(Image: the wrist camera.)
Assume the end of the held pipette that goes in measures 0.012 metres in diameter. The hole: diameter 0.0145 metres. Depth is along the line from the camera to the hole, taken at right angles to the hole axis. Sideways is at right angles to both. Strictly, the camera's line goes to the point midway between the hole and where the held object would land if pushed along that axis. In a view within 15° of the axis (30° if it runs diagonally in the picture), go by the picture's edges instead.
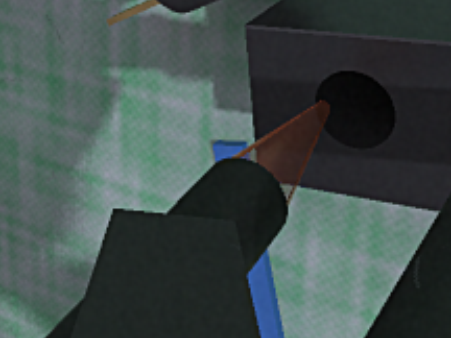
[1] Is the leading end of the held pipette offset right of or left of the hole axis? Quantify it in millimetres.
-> Left, 4.0 mm

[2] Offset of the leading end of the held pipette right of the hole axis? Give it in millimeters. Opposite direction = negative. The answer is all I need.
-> -4.0
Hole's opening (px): [354, 110]
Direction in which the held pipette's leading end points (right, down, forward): [0.50, -0.31, 0.81]
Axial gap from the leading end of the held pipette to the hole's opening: 2.3 mm
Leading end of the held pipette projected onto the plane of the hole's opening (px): [328, 102]
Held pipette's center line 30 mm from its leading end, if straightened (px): [245, 185]
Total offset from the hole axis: 4.7 mm
